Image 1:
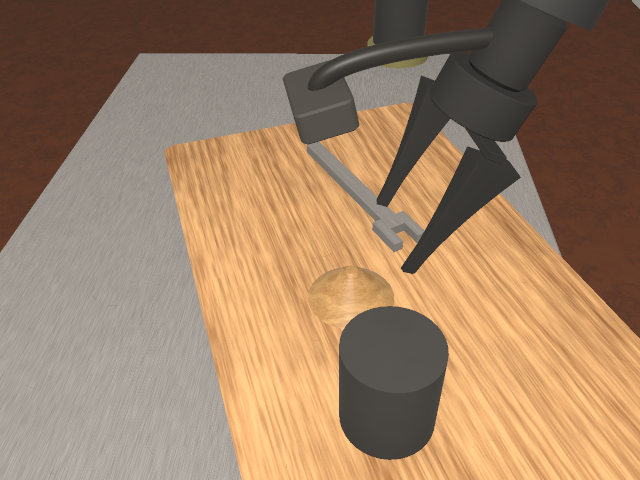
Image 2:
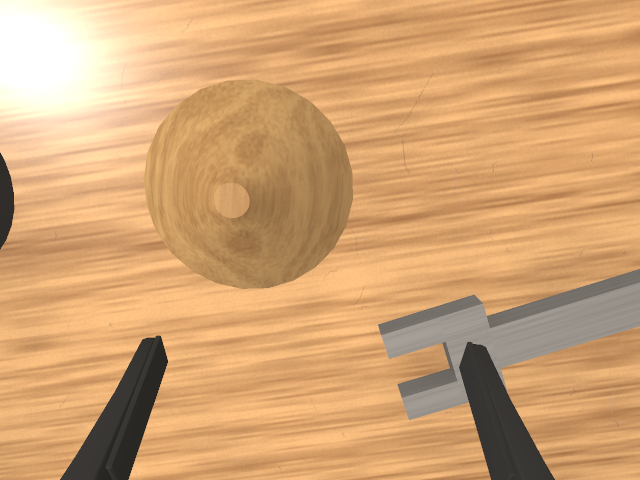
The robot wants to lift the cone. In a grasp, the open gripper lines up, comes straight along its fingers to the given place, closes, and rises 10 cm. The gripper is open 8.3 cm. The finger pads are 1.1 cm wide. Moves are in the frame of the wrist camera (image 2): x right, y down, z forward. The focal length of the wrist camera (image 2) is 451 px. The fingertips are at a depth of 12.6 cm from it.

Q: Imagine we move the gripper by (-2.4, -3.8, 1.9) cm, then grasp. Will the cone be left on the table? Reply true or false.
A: true

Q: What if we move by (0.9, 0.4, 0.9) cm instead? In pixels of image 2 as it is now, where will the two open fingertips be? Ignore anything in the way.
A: (207, 355) and (484, 360)

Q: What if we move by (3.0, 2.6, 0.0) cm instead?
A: (273, 440) and (570, 445)
